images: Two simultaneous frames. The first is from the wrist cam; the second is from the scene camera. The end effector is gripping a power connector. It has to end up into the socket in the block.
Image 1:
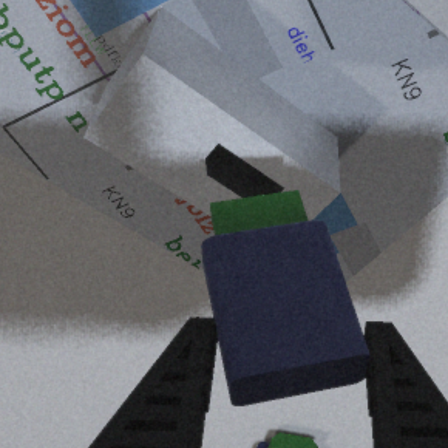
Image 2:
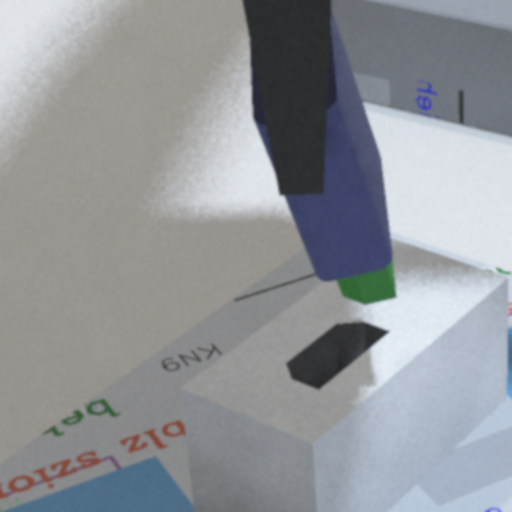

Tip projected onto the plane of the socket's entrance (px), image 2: [370, 365]
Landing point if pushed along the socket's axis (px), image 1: [259, 158]
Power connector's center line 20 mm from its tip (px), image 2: [330, 163]
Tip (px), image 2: [366, 260]
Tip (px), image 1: [254, 208]
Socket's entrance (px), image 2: [333, 351]
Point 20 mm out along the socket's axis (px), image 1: [234, 233]
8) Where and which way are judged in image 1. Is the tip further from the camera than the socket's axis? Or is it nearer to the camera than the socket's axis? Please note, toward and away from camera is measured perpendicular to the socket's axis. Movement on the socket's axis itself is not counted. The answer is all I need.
Nearer
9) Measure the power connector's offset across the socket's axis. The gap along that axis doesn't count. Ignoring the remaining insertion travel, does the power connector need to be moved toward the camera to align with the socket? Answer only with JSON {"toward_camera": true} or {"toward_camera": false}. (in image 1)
{"toward_camera": false}
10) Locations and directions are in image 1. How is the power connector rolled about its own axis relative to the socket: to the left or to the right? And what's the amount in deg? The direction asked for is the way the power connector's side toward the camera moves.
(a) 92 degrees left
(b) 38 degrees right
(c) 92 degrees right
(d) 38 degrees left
d
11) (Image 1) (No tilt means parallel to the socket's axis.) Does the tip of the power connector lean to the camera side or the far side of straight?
It leans to the camera side, by 12°.
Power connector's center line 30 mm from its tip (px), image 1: [287, 333]
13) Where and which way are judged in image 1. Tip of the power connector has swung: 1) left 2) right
1
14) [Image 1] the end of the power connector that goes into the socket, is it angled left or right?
left
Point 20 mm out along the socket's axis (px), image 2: [327, 239]
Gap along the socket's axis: 18.6 mm
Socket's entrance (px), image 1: [241, 178]
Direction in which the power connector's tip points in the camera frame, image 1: [-0.23, -0.80, 0.55]
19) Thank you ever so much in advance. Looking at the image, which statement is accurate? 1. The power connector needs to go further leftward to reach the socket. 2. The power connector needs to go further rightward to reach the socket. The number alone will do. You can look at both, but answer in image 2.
1
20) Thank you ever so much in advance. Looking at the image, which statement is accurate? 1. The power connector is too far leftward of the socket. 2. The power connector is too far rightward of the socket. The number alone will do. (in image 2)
2
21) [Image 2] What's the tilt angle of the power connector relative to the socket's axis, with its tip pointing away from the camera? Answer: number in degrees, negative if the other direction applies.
15
